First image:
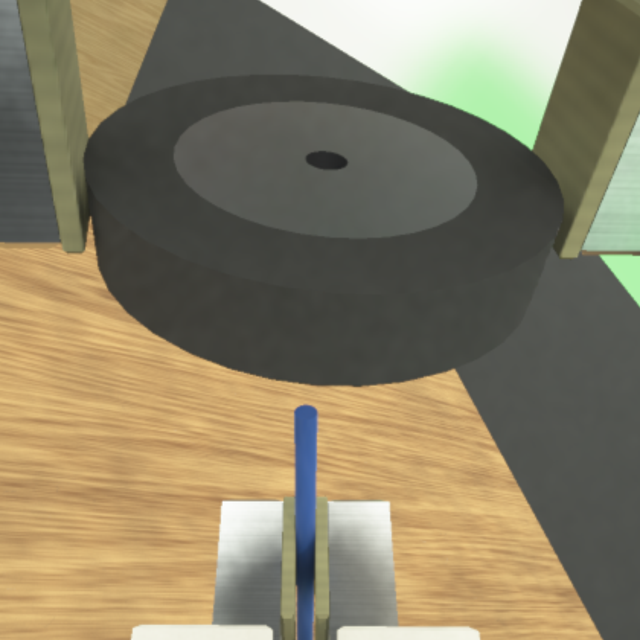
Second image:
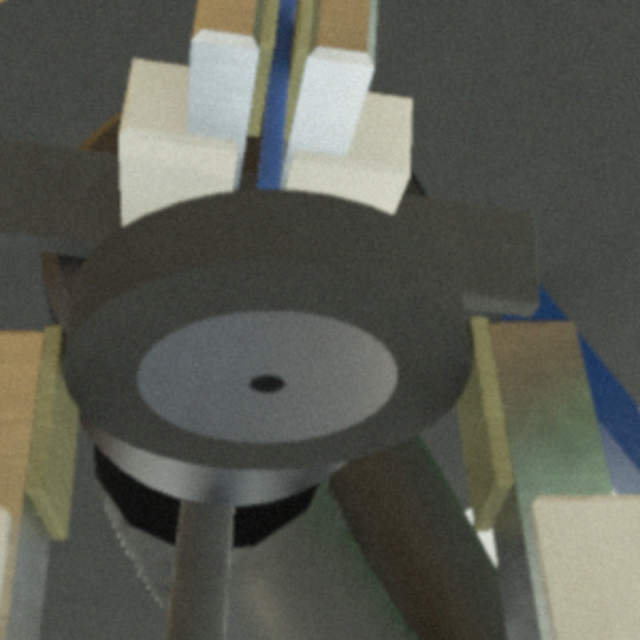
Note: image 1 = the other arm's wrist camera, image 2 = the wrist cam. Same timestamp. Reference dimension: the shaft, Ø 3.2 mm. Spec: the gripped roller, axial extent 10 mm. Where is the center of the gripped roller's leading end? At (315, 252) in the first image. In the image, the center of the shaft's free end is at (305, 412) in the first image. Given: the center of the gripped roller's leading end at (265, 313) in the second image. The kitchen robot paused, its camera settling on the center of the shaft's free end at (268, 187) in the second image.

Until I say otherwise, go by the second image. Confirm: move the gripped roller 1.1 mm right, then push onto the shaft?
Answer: Not yet. That move goes the wrong way. Swing the gripped roller's tail end 5.1 deg left and 3.7 deg closer to the camera, pivoting on its leading end. Shift the gripped roller 1.1 mm left. Then slide it straight on.
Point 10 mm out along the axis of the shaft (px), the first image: (306, 348)
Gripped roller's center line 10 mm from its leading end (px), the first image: (326, 161)
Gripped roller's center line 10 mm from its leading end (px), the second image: (267, 383)
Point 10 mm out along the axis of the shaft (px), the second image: (263, 241)
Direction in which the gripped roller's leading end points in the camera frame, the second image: [-0.01, -0.84, 0.54]
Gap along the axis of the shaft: 22.3 mm
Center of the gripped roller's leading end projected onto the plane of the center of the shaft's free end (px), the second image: (276, 185)
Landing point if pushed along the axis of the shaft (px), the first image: (313, 409)
